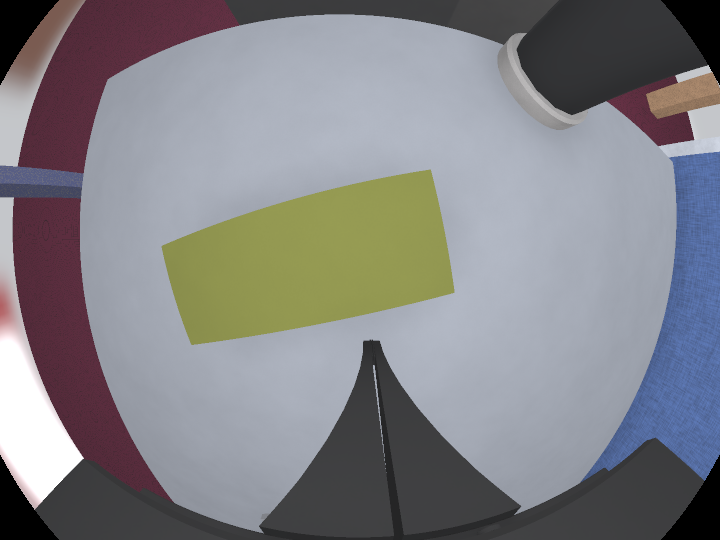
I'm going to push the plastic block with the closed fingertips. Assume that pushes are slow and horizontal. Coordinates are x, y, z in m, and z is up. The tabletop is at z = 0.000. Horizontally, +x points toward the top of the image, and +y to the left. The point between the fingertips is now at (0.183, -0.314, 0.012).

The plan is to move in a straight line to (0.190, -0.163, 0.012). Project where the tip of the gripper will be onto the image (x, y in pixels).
(167, 322)

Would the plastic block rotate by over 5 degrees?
No.
